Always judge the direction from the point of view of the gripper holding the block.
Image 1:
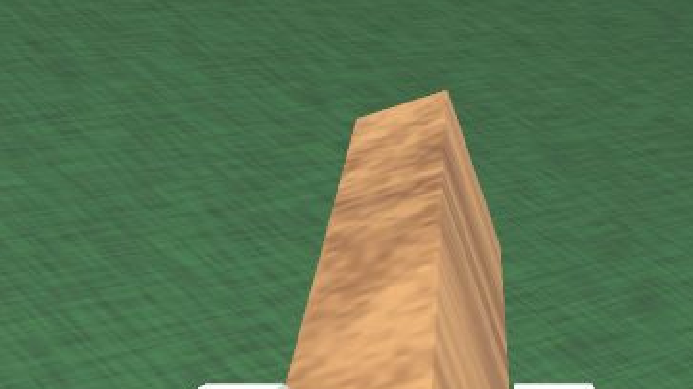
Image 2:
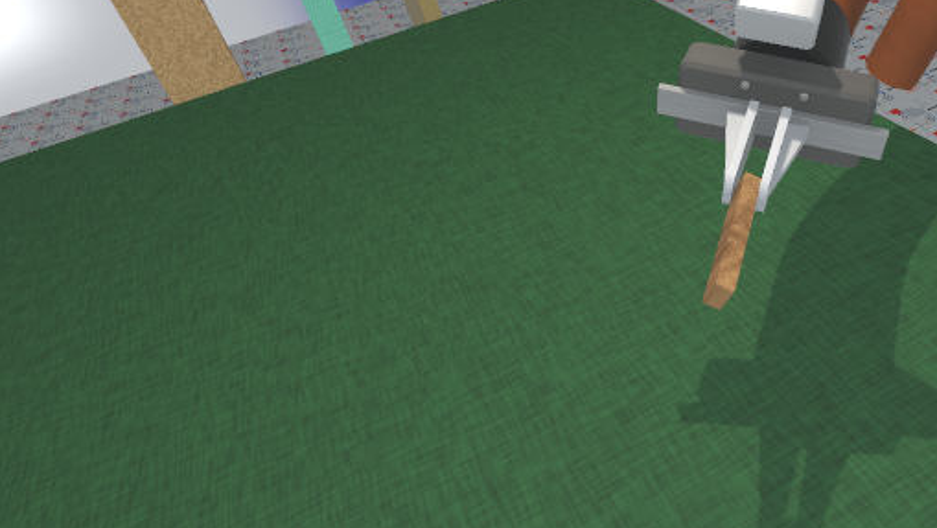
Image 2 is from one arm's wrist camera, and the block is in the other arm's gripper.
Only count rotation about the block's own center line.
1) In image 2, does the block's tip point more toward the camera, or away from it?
toward
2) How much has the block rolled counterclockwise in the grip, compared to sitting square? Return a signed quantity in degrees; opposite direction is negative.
+17.5
